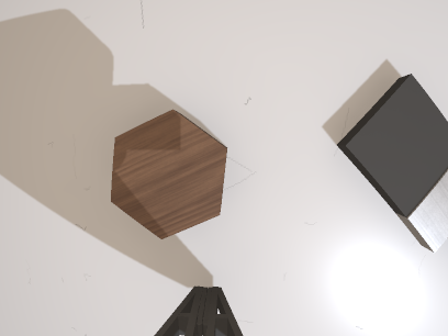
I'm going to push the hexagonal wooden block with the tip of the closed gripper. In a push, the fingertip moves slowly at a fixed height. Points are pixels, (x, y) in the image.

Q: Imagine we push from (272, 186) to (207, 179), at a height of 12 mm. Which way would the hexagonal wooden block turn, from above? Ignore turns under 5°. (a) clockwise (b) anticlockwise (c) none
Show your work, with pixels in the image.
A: In the image, it goes mostly left.
The center of mass is at (170, 173).
The push's line passes through the center of mass.
Pushing left, through the center of mass, slides it with almost no turn.
Answer: c
